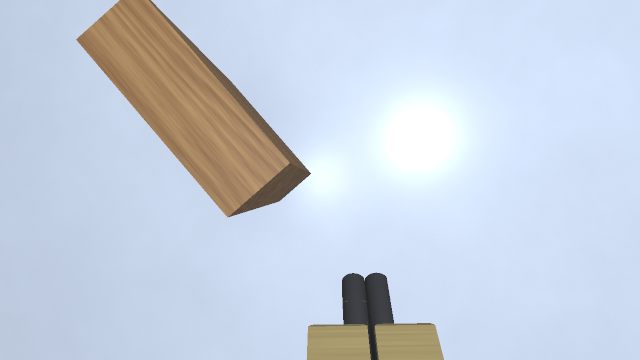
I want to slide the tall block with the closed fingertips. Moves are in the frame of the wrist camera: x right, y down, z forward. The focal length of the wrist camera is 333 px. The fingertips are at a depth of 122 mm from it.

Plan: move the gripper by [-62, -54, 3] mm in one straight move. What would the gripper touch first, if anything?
The tall block
